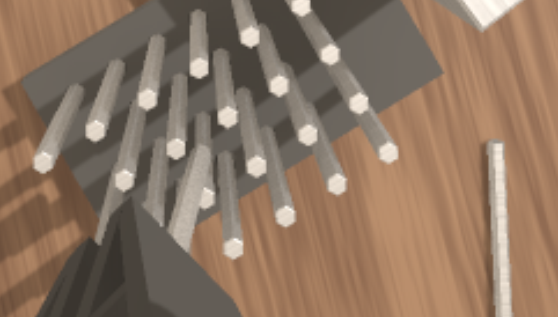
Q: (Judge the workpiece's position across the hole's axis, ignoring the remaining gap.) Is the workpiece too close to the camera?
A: Yes.
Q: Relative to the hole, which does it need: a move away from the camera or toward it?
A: away
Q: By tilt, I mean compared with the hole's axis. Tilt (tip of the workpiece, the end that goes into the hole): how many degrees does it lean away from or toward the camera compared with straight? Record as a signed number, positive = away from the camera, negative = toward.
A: -8°
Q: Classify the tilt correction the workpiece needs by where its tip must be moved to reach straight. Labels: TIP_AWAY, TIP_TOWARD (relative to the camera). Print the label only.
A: TIP_AWAY
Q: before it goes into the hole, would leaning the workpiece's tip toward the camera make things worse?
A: yes
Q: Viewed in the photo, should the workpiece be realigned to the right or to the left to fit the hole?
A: Left
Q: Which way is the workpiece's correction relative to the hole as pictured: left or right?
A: Left
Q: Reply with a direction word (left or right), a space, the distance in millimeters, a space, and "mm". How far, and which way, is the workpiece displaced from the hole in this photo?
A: right 17 mm
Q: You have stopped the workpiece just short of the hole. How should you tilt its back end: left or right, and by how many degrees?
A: Right, 6°
